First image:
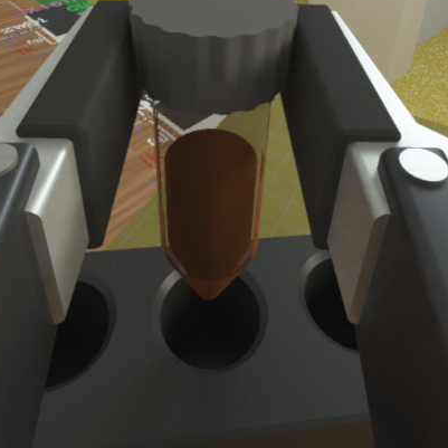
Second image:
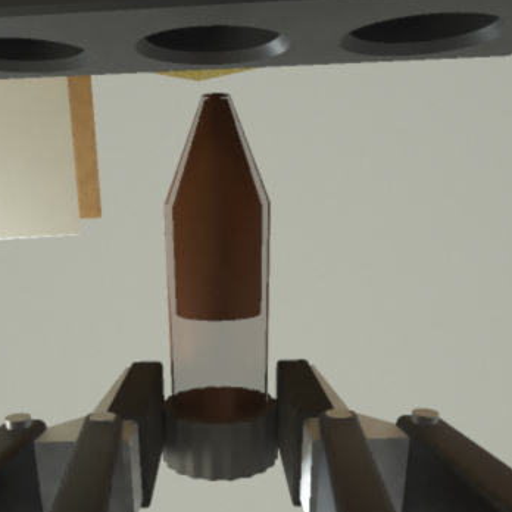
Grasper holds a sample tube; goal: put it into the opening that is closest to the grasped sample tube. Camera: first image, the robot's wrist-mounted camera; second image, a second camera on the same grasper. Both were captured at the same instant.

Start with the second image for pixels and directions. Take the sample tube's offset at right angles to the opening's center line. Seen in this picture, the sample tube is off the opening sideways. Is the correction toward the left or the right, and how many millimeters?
Toward the left, 0.6 mm
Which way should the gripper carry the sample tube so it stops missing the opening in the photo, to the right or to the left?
It should carry it to the left.
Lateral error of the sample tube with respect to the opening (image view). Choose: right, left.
Right
